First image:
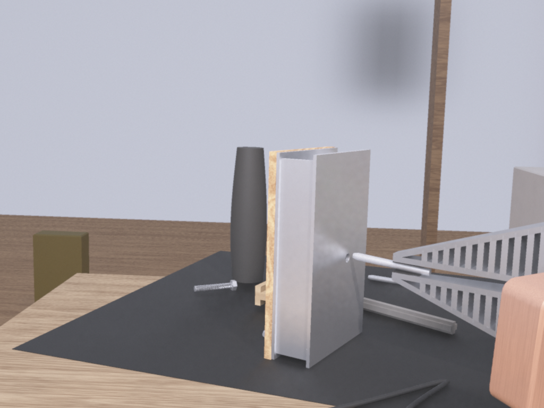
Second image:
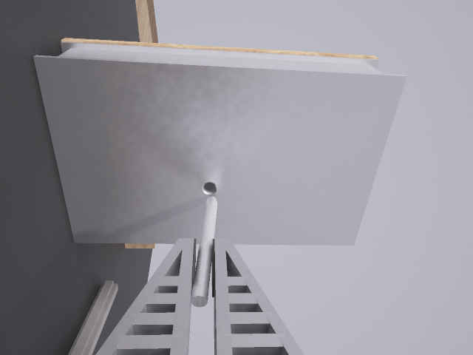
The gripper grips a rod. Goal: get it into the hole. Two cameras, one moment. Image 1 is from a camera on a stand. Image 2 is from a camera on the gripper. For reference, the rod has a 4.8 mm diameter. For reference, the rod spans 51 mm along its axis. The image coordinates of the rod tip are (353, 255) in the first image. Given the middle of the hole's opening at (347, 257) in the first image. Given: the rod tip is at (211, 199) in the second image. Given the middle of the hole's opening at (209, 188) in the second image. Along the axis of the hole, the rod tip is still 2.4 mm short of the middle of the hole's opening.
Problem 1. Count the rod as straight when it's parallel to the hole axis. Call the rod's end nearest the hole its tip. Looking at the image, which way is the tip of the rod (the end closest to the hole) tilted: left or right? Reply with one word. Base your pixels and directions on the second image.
right
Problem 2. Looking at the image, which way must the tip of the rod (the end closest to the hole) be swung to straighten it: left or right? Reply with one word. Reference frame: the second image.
left
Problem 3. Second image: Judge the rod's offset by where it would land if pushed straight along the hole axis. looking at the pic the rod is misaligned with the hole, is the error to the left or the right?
to the right
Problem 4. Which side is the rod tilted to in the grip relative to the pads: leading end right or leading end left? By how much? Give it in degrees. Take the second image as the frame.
right, 4 degrees
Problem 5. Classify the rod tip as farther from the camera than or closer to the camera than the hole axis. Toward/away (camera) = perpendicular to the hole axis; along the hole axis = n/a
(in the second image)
farther
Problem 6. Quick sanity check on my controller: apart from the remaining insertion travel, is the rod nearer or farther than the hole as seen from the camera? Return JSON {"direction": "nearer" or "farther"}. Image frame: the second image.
{"direction": "farther"}
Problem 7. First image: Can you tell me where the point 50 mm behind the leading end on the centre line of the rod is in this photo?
(428, 272)
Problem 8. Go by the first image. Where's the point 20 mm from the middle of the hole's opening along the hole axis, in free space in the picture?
(376, 262)
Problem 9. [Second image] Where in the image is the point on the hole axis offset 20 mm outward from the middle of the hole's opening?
(209, 218)
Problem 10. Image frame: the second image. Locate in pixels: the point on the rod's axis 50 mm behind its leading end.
(199, 299)
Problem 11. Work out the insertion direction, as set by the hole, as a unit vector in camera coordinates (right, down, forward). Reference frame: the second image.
[-0.06, -0.52, 0.85]
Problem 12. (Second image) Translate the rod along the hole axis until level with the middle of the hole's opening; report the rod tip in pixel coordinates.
(211, 196)
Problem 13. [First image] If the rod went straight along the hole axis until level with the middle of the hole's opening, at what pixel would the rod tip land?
(350, 255)
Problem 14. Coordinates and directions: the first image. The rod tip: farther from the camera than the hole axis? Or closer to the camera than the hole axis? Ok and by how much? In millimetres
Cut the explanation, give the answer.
farther, 3 mm
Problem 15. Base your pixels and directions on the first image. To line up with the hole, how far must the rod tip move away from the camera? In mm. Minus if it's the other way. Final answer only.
-3
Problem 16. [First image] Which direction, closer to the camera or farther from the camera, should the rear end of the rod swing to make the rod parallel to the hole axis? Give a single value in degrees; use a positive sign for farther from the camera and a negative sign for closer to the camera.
-1
